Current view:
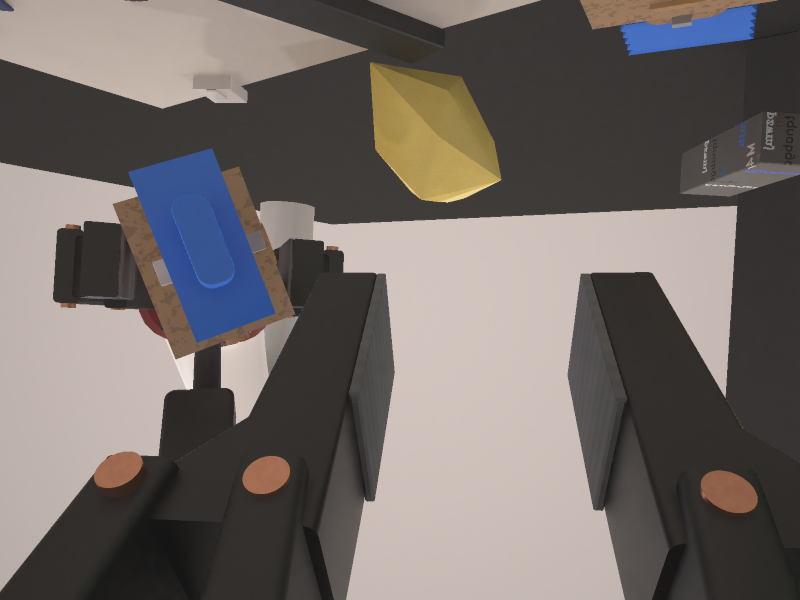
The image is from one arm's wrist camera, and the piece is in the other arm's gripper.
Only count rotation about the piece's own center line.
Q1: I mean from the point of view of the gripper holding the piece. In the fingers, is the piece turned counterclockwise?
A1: no
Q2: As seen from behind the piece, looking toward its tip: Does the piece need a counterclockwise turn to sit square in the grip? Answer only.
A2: yes
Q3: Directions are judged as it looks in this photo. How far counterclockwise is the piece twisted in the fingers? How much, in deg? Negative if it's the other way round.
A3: 24
